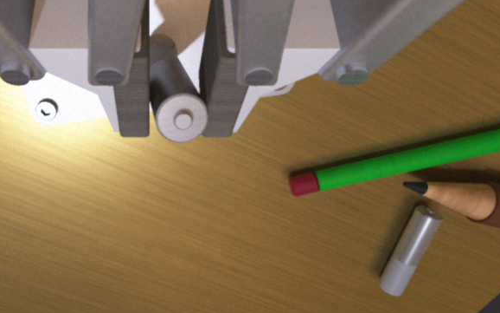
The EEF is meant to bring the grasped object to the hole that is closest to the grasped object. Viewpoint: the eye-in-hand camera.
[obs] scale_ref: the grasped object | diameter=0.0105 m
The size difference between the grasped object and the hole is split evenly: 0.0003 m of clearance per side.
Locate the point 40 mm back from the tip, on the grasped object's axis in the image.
(179, 111)
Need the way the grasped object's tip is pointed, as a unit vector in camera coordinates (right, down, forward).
[-0.09, -0.43, 0.90]
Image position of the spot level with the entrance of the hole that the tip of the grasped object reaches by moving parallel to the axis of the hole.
(158, 52)
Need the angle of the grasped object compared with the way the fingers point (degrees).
50.6 degrees
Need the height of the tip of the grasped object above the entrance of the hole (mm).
9 mm
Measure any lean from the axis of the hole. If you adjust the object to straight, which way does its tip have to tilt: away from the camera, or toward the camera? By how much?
Toward the camera, 2.1 degrees
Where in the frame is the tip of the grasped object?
(158, 61)
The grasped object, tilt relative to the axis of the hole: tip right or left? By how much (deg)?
left, 6.4 degrees
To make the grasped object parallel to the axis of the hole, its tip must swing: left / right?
right
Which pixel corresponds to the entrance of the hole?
(158, 52)
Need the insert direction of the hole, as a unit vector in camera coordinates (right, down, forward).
[0.02, -0.46, 0.89]
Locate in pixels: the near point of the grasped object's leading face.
(158, 43)
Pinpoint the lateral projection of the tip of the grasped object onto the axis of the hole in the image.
(158, 60)
